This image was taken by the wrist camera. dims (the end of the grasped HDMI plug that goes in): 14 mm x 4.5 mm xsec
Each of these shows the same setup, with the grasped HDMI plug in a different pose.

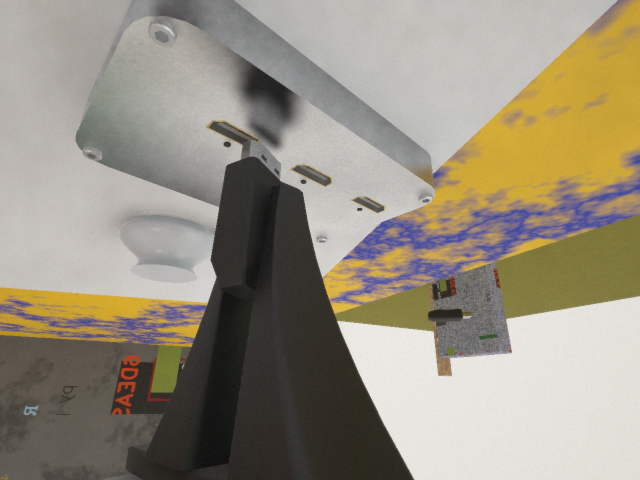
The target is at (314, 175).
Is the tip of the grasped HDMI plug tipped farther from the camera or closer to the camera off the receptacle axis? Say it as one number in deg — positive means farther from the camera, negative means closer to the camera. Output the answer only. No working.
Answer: 6
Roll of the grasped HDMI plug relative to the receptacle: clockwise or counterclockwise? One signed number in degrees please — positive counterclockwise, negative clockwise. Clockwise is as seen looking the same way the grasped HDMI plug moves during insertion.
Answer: -20

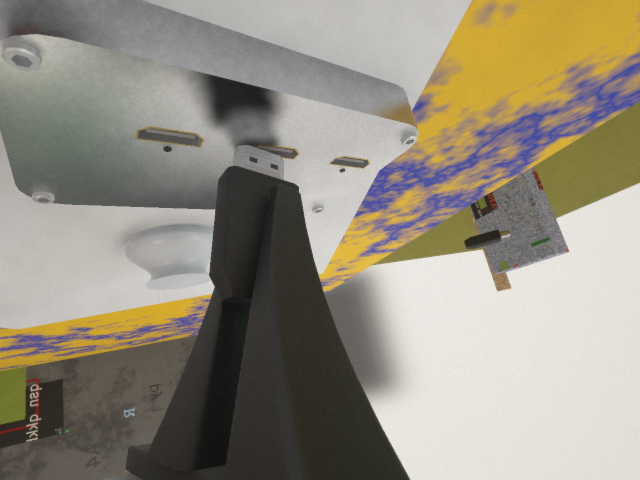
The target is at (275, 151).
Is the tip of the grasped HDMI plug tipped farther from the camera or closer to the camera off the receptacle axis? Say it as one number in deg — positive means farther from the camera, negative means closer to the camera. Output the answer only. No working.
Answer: 4
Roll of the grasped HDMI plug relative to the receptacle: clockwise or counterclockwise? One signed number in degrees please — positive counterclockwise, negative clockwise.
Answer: -1

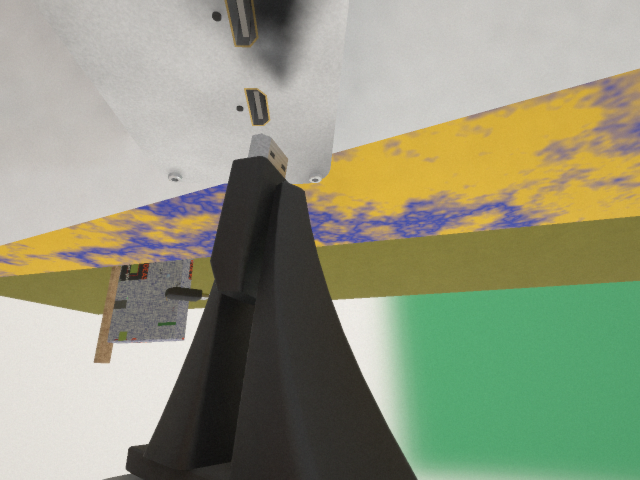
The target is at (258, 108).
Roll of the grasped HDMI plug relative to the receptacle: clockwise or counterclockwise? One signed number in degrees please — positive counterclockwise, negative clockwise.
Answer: 24

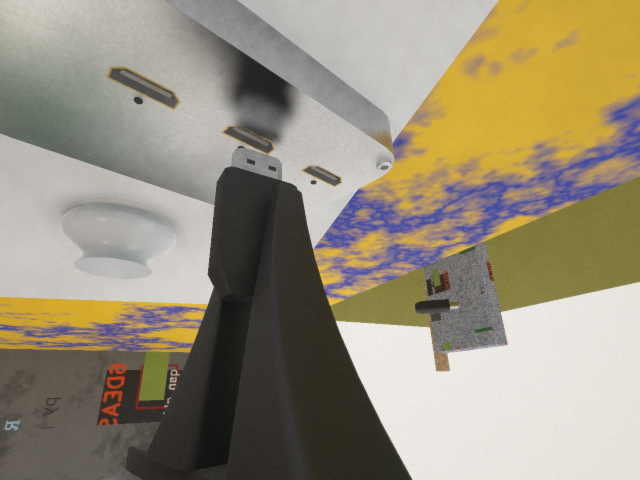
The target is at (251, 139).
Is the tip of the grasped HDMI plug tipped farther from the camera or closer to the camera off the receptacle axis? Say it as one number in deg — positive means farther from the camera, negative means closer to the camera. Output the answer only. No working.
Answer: 2
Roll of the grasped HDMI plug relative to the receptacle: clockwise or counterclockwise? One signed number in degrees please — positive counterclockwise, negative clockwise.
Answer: 12
